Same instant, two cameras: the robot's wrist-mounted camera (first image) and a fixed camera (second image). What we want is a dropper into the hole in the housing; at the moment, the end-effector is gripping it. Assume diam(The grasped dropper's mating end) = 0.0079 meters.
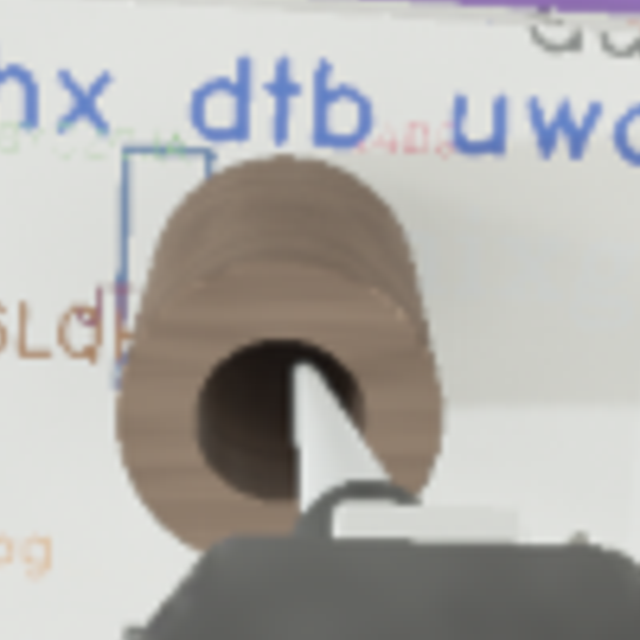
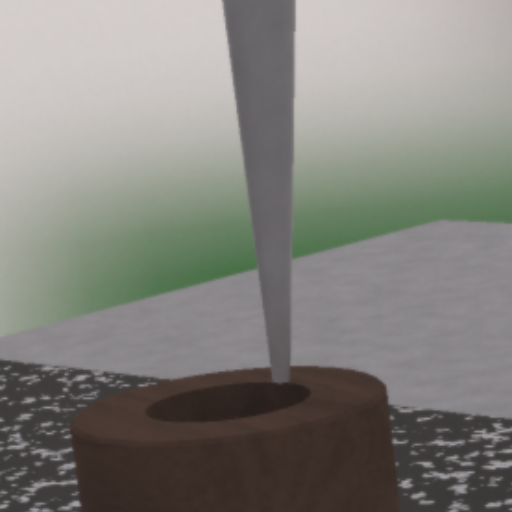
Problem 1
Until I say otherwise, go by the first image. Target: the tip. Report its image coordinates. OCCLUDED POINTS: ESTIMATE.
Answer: [305, 375]
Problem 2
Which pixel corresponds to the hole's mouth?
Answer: [280, 420]
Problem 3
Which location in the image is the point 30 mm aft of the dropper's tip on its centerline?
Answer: [340, 478]
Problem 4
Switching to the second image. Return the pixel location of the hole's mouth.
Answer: [228, 401]
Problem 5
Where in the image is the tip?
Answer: [281, 380]
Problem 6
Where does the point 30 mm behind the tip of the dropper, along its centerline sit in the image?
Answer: [261, 42]
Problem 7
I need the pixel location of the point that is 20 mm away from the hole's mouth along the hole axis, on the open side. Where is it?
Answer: [200, 178]
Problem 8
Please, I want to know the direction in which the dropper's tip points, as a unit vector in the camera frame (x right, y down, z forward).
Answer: [0.05, 0.96, 0.27]
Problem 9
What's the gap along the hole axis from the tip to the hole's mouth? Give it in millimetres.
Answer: 1 mm
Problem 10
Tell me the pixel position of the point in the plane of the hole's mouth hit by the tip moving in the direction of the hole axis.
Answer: [283, 394]
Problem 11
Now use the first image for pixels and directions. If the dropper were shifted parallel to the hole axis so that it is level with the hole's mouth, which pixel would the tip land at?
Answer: [305, 370]
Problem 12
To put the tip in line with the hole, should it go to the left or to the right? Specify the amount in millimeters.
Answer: Left, 2 mm
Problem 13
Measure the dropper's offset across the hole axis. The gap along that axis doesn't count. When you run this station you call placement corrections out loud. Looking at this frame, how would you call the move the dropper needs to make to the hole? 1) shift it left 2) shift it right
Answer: 1
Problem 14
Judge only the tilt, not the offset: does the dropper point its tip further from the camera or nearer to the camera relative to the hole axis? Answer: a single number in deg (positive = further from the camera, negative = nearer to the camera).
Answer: +1.4
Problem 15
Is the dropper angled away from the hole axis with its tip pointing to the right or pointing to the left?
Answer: Left
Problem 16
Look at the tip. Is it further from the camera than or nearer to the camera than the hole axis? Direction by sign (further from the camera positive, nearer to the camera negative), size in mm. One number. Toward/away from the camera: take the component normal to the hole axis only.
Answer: -4
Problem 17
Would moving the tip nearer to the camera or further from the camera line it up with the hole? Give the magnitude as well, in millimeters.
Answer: Further, 4 mm
